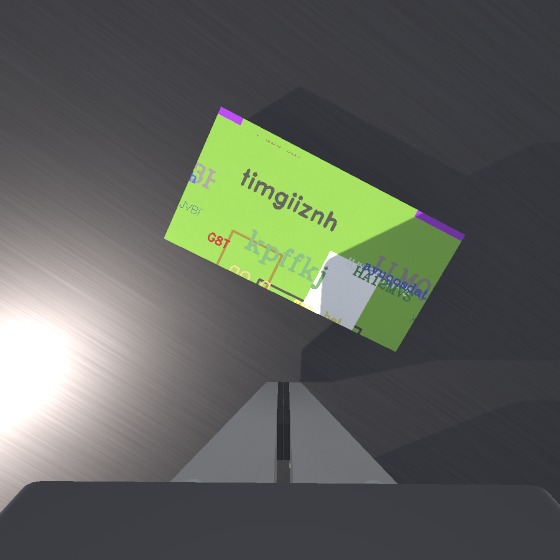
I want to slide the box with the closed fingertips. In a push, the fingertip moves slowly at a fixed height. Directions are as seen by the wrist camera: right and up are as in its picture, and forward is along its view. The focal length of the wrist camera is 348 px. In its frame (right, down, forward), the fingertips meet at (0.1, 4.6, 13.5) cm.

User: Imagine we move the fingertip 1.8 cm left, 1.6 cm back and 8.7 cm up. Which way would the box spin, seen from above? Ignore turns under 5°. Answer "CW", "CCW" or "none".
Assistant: CW
